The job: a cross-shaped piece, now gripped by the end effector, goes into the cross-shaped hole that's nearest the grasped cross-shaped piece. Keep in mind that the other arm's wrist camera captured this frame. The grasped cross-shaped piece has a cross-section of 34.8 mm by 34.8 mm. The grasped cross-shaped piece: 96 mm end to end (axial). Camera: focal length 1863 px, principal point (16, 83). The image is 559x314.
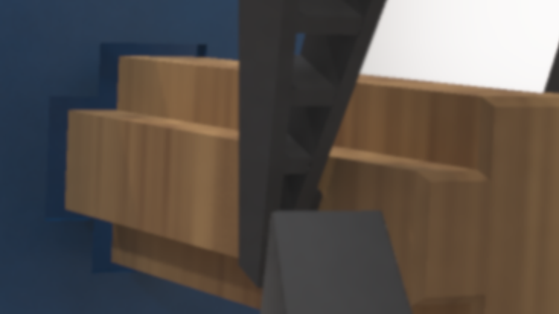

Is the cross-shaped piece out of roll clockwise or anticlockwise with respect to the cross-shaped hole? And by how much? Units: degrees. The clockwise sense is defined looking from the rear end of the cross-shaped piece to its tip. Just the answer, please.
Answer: 0.0 degrees
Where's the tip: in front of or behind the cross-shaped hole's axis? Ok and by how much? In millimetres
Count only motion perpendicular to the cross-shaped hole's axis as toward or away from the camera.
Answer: 0.8 mm behind
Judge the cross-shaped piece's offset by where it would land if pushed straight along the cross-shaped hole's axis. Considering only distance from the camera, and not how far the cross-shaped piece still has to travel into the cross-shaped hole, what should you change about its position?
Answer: Move it closer to the camera
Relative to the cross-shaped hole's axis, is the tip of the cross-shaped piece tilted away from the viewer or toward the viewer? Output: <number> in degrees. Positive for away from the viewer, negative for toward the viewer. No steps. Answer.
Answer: 0.0
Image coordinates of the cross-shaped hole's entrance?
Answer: (150, 157)
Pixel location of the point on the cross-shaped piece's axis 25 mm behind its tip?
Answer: (231, 174)
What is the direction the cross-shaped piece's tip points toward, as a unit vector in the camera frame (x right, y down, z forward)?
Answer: [-0.42, -0.07, 0.90]
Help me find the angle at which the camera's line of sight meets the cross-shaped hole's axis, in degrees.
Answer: 29.8
